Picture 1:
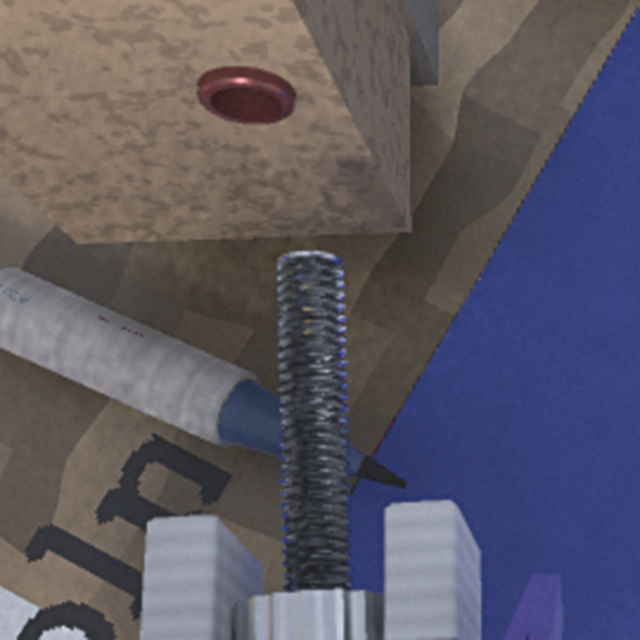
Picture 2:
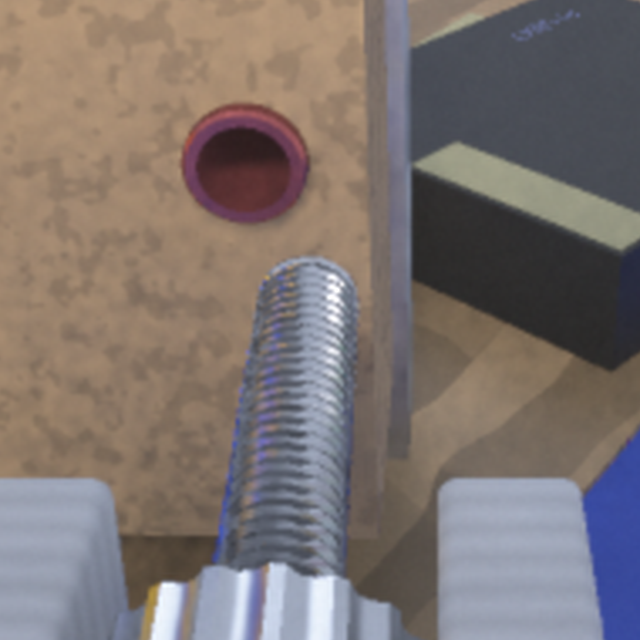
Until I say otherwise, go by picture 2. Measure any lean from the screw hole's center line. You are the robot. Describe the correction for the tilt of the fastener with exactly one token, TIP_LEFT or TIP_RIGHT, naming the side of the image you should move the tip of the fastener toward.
TIP_RIGHT

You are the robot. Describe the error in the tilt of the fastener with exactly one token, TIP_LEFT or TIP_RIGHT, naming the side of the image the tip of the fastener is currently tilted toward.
TIP_LEFT

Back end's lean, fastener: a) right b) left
a

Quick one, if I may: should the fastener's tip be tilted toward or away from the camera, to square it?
Toward

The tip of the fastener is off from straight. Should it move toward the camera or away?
toward

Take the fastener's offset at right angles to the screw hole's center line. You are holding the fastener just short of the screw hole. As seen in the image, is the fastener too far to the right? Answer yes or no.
Yes

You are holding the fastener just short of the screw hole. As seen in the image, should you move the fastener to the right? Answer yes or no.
No
